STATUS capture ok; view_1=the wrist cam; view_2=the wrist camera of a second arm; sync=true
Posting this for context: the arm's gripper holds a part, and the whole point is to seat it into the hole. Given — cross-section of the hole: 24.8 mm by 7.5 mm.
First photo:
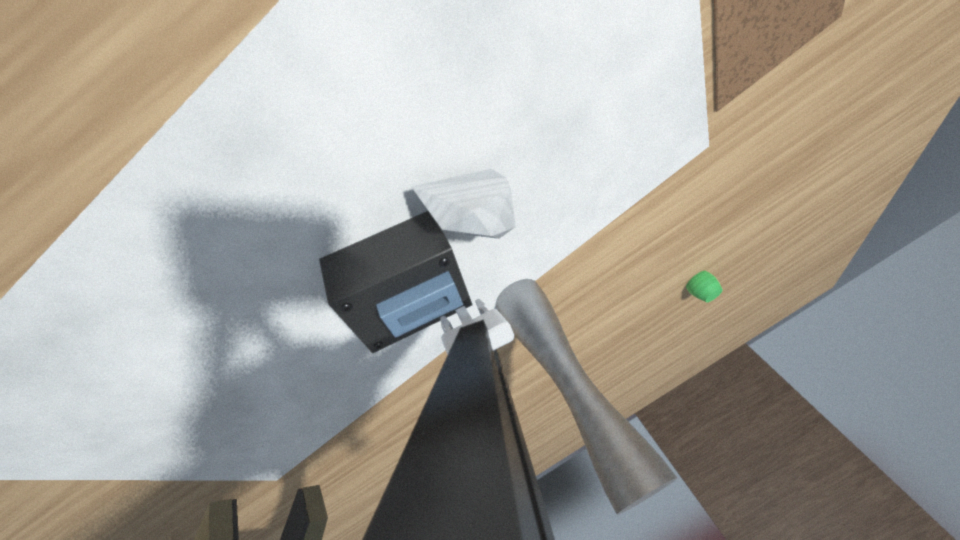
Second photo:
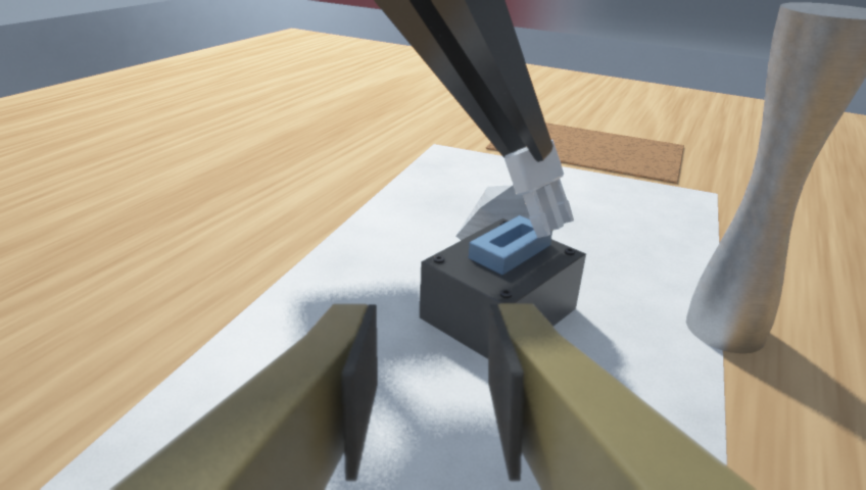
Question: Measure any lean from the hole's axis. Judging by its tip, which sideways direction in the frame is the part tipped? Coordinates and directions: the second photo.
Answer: Right
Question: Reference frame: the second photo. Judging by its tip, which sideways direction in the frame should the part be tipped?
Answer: Left
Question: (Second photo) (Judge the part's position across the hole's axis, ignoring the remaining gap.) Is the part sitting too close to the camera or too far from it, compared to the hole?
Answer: Too far
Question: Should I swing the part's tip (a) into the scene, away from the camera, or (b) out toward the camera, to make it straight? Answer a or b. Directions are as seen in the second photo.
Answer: a
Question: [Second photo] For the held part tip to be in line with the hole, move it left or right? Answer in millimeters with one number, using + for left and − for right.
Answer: +18.3
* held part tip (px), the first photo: [462, 313]
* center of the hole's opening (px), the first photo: [424, 311]
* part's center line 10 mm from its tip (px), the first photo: [466, 320]
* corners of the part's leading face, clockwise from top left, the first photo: [439, 317], [479, 298], [483, 308], [444, 327]
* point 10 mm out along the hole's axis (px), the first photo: [430, 327]
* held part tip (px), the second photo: [556, 228]
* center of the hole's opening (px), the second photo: [512, 235]
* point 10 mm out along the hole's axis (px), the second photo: [514, 214]
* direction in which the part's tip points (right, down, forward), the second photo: [0.34, 0.93, 0.12]
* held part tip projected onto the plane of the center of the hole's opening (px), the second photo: [555, 232]
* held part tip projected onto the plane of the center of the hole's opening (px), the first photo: [460, 310]
